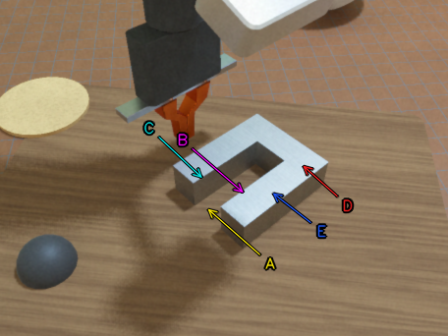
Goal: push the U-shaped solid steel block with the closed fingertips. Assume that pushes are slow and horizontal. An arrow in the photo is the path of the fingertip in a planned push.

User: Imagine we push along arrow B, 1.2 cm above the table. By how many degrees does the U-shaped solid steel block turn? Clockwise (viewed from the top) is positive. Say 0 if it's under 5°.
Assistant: -23
